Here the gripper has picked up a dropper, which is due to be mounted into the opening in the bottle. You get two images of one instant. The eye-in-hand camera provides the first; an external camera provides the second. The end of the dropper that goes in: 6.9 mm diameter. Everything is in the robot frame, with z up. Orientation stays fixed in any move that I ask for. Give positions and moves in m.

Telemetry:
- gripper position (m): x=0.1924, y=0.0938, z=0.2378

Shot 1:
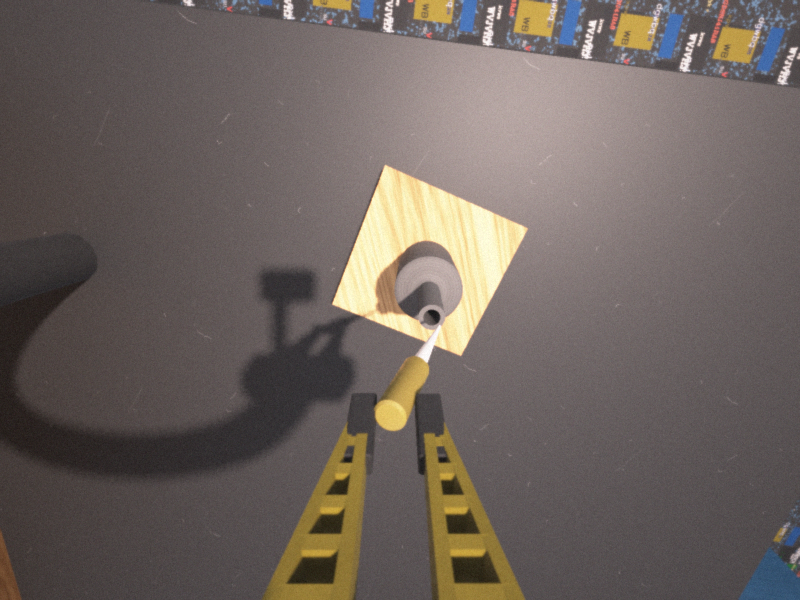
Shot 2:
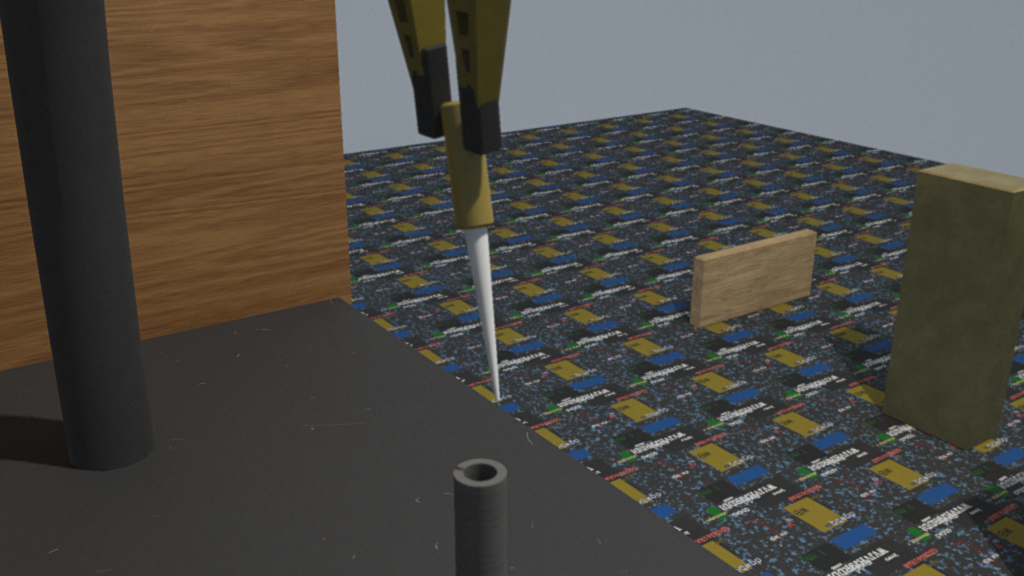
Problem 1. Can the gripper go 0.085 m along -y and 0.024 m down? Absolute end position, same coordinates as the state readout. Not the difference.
x=0.1924, y=0.0088, z=0.2138
